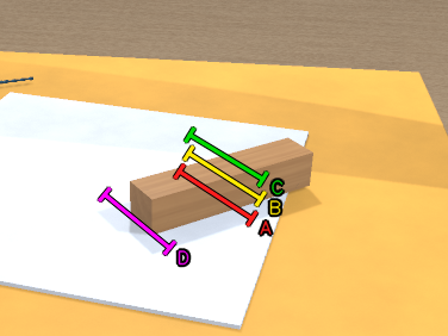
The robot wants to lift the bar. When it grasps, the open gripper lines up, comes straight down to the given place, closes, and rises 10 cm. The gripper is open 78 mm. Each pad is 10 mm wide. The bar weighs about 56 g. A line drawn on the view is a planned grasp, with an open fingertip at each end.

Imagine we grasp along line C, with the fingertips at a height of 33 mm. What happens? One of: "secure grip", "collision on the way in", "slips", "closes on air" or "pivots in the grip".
closes on air
